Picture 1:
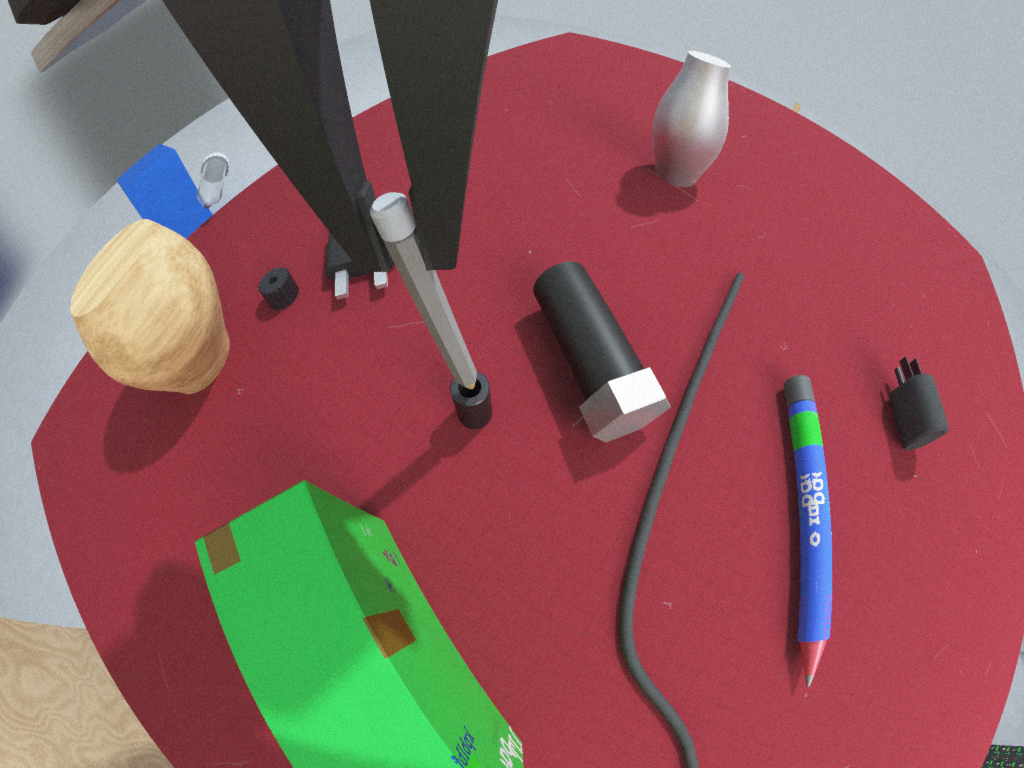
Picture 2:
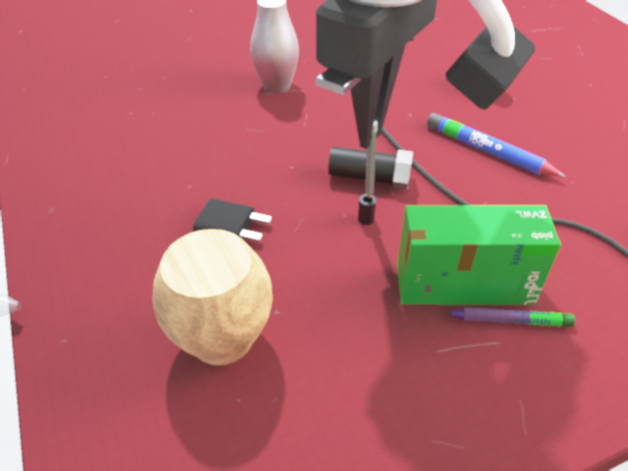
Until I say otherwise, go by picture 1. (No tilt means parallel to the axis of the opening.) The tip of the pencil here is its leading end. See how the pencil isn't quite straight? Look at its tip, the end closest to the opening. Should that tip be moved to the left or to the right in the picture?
Left

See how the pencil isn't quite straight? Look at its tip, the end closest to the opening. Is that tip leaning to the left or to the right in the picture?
Right

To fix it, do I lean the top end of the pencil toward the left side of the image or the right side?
Right side

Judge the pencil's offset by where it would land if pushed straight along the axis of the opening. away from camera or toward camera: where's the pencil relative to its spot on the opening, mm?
toward camera, 1.0 mm

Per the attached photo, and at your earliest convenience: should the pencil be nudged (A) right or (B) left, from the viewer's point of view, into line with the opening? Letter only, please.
B

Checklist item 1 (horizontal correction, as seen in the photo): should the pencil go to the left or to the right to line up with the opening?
Left

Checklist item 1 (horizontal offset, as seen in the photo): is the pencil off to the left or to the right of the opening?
Right
